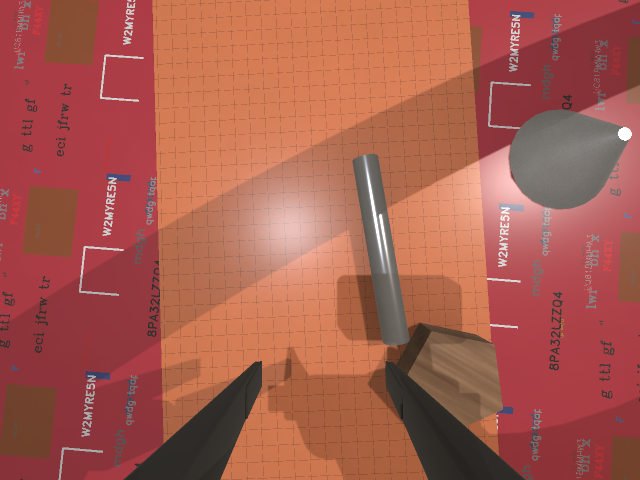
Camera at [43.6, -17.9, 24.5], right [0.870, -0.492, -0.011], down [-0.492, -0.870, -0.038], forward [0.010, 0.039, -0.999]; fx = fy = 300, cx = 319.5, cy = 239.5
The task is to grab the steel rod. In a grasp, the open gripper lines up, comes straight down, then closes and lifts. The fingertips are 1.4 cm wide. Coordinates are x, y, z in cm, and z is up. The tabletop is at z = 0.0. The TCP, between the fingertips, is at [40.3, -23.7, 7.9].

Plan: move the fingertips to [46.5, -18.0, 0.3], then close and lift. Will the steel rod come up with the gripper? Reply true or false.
true
